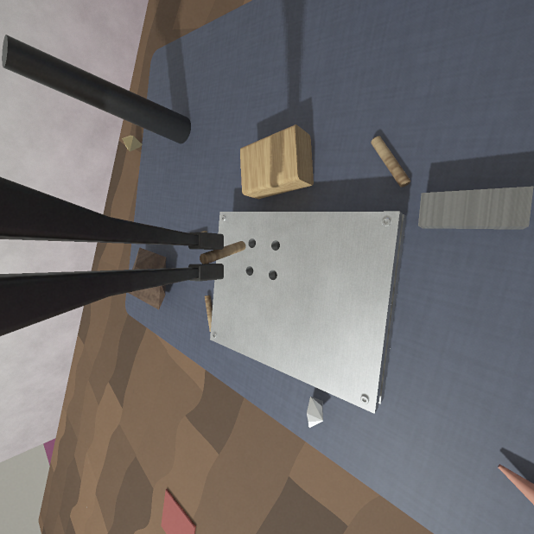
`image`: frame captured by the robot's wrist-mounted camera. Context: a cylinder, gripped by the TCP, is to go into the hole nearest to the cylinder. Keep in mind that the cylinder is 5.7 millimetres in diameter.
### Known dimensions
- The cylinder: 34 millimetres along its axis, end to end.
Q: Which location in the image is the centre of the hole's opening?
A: (275, 245)
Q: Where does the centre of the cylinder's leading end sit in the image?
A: (242, 245)
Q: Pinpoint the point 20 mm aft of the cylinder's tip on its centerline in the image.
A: (220, 253)
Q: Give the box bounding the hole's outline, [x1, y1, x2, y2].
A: [271, 240, 280, 250]
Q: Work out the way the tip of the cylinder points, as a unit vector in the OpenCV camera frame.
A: [0.59, -0.23, 0.78]
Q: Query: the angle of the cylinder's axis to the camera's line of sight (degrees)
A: 37
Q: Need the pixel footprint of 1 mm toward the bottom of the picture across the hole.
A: 1.5
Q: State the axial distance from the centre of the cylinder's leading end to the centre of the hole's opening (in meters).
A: 0.0356
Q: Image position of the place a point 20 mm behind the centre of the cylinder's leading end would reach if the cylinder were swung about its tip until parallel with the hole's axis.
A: (218, 244)
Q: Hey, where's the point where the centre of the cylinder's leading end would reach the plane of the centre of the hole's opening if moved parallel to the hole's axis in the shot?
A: (275, 247)
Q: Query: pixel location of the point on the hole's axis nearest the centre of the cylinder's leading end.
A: (242, 243)
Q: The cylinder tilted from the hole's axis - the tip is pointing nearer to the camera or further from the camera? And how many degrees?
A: 4° further
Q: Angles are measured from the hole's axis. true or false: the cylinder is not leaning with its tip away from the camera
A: false
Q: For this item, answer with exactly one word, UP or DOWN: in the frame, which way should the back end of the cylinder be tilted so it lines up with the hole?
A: UP
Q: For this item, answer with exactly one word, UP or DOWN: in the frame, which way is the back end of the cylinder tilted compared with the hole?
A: DOWN
